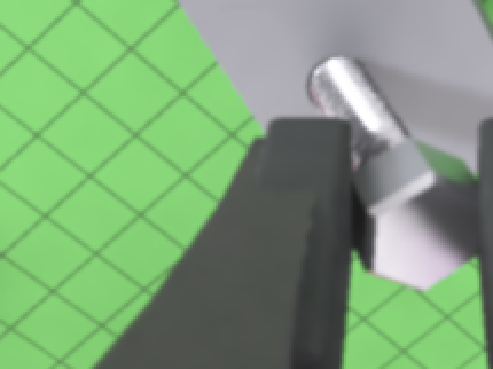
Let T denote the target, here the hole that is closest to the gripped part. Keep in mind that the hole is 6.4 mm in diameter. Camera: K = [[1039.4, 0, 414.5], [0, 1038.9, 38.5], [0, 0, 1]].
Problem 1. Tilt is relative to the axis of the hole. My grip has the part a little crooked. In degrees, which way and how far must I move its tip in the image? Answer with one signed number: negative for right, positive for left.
-12°
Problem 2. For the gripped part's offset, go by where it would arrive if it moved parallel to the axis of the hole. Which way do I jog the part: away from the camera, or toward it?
away
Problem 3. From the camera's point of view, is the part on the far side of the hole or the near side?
The near side
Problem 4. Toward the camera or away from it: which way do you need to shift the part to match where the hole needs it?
Away
